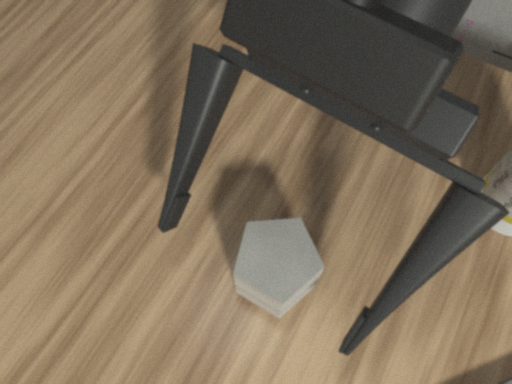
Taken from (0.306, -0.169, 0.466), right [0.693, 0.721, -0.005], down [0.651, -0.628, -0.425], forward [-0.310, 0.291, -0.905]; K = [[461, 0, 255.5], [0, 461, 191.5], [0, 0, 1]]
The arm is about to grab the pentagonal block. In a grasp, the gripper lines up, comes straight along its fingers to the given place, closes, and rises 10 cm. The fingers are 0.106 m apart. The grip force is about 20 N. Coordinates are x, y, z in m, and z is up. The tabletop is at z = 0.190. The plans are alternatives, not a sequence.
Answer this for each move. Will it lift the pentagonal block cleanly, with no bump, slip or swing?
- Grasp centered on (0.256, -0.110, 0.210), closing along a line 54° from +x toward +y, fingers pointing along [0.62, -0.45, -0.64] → Yes
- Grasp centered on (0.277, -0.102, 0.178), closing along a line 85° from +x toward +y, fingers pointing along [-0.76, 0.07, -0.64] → No
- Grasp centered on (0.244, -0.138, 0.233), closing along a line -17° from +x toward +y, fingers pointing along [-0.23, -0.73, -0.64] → No
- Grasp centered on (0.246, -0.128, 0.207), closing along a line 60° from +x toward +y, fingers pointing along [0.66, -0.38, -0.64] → Yes
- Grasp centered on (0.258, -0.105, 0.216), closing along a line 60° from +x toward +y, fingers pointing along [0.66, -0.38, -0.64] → Yes
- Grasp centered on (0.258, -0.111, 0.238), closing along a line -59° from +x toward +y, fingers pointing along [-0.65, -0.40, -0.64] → No
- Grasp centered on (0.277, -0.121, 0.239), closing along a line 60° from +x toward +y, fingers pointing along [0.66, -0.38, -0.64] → No
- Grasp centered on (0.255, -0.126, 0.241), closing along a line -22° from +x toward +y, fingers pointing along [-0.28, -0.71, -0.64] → No
